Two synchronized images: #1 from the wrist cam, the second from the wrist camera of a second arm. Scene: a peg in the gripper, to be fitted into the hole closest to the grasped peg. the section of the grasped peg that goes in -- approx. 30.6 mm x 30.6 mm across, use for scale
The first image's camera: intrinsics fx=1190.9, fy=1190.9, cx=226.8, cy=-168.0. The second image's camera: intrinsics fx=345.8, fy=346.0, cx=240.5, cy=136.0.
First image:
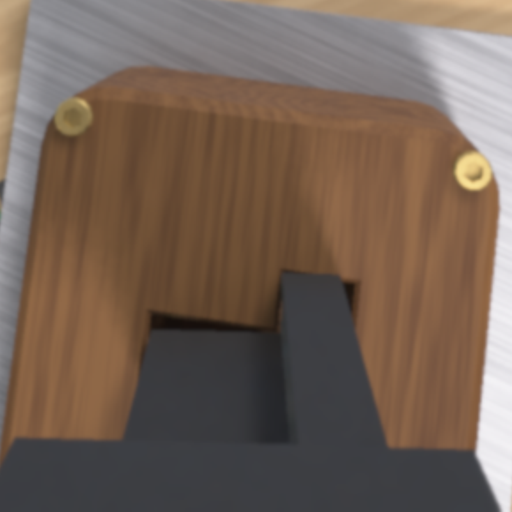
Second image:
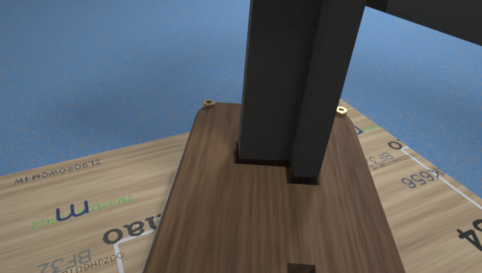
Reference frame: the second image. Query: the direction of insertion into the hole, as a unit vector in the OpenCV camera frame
[-0.03, 0.81, 0.58]
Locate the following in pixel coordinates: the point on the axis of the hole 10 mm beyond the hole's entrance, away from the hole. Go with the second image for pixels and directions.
[276, 134]
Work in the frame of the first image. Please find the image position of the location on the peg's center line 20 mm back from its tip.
[243, 416]
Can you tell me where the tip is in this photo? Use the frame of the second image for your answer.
[274, 151]
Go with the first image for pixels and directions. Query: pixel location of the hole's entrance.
[244, 373]
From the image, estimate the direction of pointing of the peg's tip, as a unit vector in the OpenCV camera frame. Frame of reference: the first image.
[0.02, 0.11, 0.99]
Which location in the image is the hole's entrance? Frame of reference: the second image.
[274, 154]
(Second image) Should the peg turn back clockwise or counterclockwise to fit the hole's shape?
clockwise
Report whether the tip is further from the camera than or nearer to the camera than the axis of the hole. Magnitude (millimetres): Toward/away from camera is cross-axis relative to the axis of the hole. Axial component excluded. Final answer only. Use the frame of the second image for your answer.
1 mm further
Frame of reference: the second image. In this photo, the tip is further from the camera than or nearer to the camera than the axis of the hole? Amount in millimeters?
1 mm further
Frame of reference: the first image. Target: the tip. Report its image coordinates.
[244, 369]
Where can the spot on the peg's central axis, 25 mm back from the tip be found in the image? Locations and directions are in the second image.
[283, 99]
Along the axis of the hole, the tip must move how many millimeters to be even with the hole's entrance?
1 mm
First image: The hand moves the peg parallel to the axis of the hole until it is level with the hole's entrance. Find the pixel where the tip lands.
[244, 367]
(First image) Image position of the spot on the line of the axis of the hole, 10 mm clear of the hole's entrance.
[240, 395]
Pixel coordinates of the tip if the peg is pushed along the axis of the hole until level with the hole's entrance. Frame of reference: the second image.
[274, 153]
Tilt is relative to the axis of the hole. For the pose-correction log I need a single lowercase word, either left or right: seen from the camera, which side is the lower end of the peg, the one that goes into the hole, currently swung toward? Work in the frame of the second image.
left
